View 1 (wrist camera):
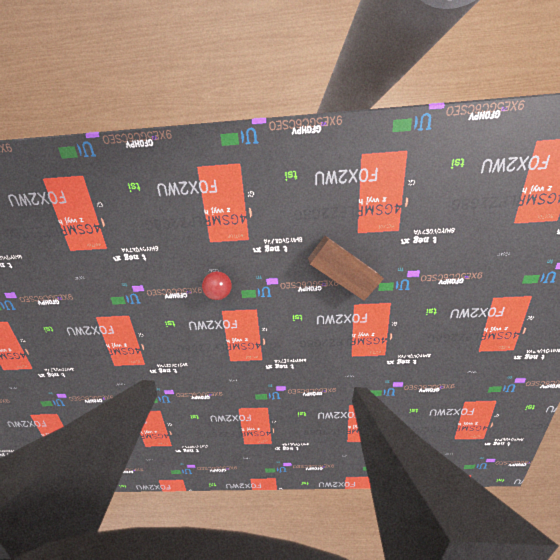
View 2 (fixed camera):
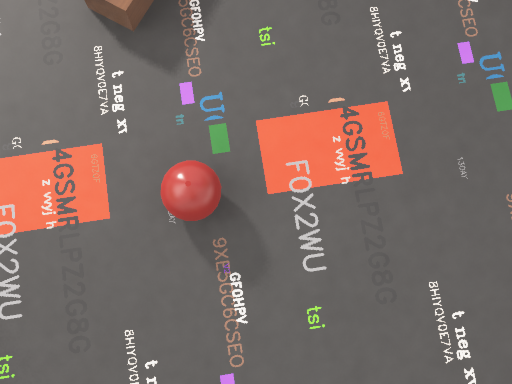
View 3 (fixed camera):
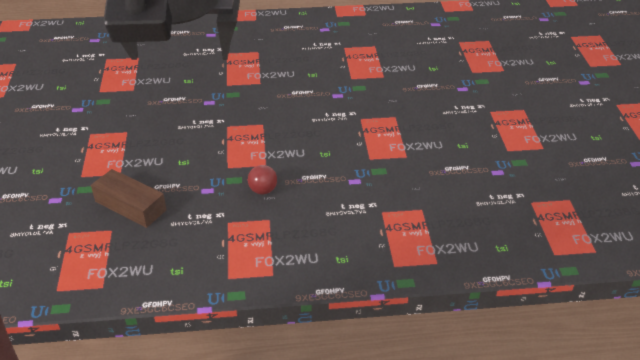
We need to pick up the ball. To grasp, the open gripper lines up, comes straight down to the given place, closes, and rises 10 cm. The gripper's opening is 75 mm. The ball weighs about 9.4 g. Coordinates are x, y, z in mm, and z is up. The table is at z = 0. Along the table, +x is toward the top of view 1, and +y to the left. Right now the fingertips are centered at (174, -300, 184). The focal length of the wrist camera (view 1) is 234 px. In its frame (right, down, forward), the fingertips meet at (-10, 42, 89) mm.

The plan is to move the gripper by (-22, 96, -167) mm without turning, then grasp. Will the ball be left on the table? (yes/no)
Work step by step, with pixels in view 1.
Open fingertips: (151, 282) and (220, 284)
Their height above the table: 17 mm
Way in: a finger hits the ball at (217, 290).
Answer: yes

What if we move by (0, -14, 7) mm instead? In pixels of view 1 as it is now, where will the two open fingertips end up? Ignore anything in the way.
(185, 402) and (399, 409)

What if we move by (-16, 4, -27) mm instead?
(180, 371) and (326, 376)

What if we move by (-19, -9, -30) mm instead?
(208, 372) and (350, 377)

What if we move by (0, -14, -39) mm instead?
(219, 331) and (360, 335)
